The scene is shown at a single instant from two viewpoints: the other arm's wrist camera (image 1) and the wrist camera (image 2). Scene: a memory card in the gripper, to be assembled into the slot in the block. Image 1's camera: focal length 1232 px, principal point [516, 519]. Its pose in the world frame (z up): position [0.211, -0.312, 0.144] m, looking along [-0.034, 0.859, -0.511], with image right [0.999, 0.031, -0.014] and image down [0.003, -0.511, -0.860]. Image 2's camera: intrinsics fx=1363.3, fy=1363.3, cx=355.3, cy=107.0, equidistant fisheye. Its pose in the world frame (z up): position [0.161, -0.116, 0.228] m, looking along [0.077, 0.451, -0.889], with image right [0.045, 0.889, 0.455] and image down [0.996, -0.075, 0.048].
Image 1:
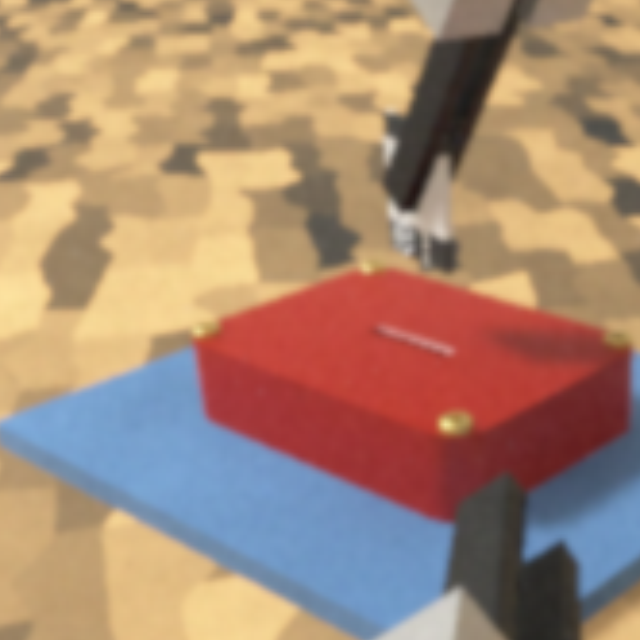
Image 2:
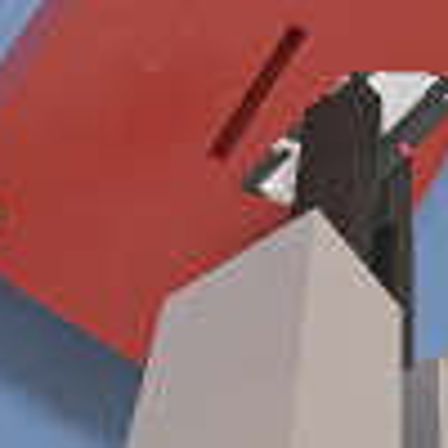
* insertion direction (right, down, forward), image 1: [0.01, 0.86, 0.51]
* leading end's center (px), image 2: [298, 130]
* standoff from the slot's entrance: 21.1 mm
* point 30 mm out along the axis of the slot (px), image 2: [343, 102]
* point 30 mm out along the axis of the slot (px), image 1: [402, 219]
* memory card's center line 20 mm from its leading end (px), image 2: [362, 140]
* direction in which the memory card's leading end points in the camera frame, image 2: [-0.45, -0.05, 0.89]
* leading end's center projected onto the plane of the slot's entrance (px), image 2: [243, 122]
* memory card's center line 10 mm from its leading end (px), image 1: [419, 218]
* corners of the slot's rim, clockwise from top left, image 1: [370, 330], [378, 327], [451, 351], [443, 355]
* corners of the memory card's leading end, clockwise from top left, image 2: [236, 182], [350, 70], [358, 80], [245, 192]
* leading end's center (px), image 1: [421, 260]
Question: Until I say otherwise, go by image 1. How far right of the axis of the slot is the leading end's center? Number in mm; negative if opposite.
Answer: +3.9
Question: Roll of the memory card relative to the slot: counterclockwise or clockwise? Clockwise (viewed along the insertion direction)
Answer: clockwise
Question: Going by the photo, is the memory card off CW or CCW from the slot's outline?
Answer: It's off 14° CW.
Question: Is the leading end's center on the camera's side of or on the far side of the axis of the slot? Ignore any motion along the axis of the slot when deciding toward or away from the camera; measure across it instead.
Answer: camera's side
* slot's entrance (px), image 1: [410, 340]
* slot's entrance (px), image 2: [259, 93]
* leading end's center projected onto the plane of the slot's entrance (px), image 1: [426, 345]
